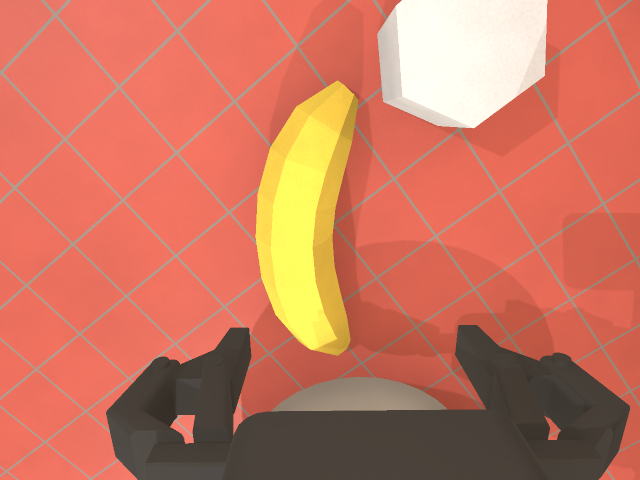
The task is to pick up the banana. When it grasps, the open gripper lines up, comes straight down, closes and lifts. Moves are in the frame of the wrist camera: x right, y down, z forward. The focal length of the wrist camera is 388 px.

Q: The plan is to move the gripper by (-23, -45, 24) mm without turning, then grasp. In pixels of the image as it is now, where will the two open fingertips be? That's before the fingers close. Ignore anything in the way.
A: (203, 216) and (377, 213)

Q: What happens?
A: The fingers miss it, and close on air.
